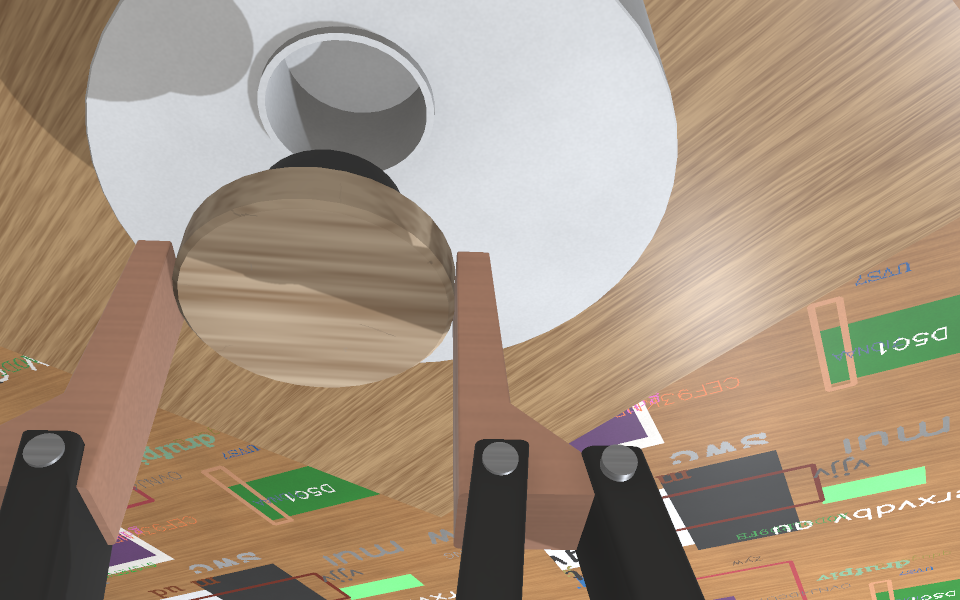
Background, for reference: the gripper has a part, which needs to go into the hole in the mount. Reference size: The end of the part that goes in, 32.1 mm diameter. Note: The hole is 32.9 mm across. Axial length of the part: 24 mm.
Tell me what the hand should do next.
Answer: It's lined up and straight, so slide it straight in.
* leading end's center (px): (331, 208)
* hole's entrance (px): (346, 112)
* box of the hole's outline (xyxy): [265, 40, 426, 175]
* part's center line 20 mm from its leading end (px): (318, 288)
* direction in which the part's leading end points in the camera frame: [-0.02, -0.74, 0.67]
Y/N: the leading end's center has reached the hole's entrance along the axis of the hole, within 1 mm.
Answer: no
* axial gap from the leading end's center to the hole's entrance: 29.6 mm
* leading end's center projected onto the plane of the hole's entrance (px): (346, 112)
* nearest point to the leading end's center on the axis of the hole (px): (331, 208)
